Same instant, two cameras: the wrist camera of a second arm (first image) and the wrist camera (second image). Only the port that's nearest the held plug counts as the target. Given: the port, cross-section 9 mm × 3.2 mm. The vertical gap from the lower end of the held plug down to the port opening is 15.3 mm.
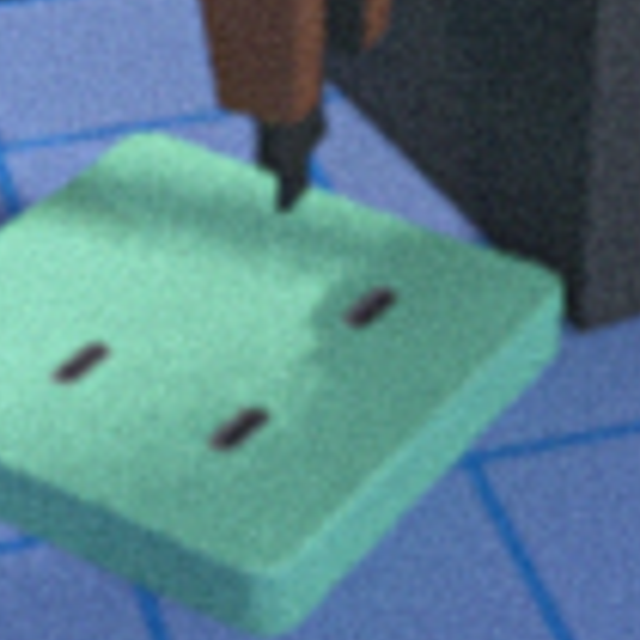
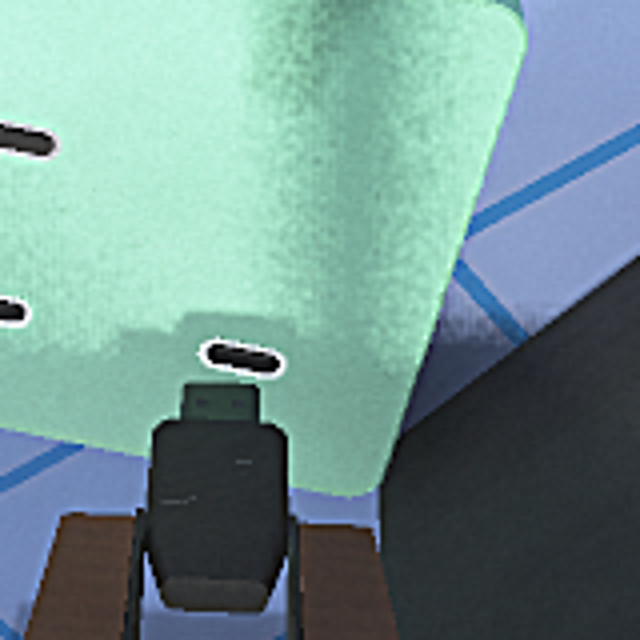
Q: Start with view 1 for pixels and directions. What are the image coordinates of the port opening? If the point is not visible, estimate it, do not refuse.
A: (370, 307)
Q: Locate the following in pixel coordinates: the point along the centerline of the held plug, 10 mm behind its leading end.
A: (290, 132)
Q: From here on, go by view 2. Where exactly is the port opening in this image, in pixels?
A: (242, 358)
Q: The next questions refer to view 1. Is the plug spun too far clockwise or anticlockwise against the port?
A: anticlockwise
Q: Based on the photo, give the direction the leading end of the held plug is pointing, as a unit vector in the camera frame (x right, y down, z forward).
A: [0.03, 0.89, 0.46]
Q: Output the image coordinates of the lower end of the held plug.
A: (292, 200)
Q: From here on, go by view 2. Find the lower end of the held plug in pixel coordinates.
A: (221, 389)
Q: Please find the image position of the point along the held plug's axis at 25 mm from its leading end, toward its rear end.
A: (214, 592)
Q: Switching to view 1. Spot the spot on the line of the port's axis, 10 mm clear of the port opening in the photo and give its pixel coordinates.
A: (370, 245)
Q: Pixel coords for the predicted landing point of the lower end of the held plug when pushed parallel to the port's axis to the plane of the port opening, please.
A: (294, 296)
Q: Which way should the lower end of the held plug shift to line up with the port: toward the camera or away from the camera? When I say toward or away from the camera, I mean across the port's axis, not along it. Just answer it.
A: Toward
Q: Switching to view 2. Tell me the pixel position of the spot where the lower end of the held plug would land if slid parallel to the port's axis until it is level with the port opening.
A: (230, 289)
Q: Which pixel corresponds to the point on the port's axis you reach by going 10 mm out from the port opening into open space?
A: (237, 424)
